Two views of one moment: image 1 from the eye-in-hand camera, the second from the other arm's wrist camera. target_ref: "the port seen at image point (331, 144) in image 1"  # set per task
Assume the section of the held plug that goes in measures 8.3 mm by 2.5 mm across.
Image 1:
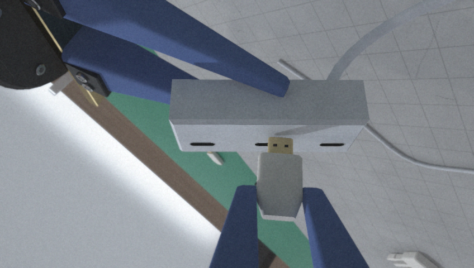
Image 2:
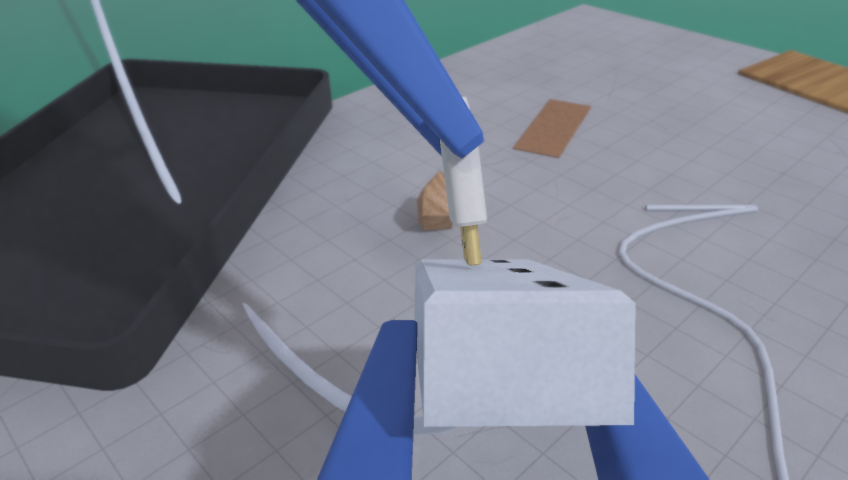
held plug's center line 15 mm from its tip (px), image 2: [462, 175]
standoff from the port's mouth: 1 mm
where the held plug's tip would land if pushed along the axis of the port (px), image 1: [280, 135]
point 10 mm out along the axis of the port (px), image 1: [334, 171]
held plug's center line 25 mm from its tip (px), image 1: [278, 210]
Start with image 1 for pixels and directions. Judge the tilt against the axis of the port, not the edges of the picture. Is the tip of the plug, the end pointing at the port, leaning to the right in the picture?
Yes
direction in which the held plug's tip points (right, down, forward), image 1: [0.08, -0.84, 0.53]
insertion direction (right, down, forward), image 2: [0.00, 1.00, 0.03]
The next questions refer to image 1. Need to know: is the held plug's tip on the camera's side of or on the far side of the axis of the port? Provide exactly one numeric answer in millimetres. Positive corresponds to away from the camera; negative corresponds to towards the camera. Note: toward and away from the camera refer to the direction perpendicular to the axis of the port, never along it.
-11
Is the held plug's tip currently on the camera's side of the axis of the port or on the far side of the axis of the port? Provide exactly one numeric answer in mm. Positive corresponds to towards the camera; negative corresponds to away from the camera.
11
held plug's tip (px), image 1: [280, 138]
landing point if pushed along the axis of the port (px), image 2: [472, 268]
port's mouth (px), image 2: [500, 261]
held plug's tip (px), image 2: [472, 262]
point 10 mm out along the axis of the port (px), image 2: [500, 211]
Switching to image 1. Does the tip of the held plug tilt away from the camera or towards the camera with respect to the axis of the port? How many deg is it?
away, 8°
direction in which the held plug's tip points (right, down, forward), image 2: [0.13, 0.98, 0.12]
